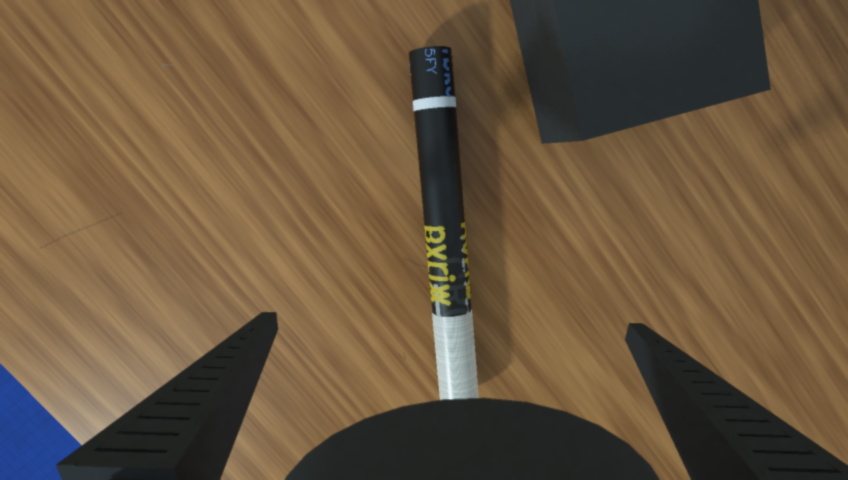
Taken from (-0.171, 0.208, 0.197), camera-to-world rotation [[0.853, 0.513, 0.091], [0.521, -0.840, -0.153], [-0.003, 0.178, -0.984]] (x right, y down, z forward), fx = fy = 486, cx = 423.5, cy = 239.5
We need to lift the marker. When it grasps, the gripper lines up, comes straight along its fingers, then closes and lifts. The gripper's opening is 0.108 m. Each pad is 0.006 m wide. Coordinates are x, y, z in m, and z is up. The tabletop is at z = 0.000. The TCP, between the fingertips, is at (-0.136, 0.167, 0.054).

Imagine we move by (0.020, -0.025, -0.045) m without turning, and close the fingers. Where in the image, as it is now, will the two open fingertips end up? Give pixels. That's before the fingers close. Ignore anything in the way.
(324, 355) and (586, 363)

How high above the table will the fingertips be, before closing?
0.008 m

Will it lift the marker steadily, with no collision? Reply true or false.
true

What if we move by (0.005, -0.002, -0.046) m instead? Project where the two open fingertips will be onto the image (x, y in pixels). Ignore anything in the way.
(320, 292) and (588, 300)

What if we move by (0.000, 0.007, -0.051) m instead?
(323, 263) and (585, 271)
